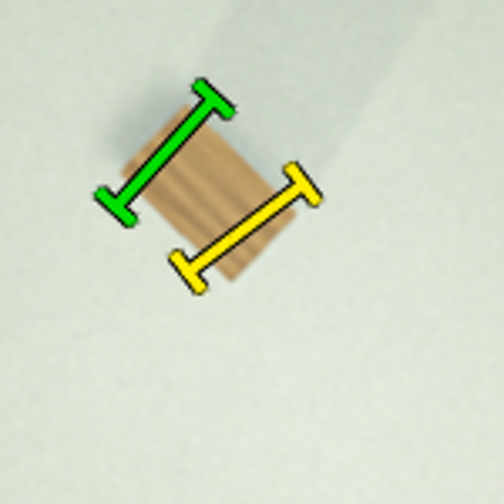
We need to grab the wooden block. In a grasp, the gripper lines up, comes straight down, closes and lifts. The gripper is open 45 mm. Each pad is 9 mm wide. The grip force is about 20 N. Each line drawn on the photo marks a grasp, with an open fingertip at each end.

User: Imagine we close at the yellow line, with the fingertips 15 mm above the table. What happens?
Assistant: It's held firmly, and lifts cleanly.
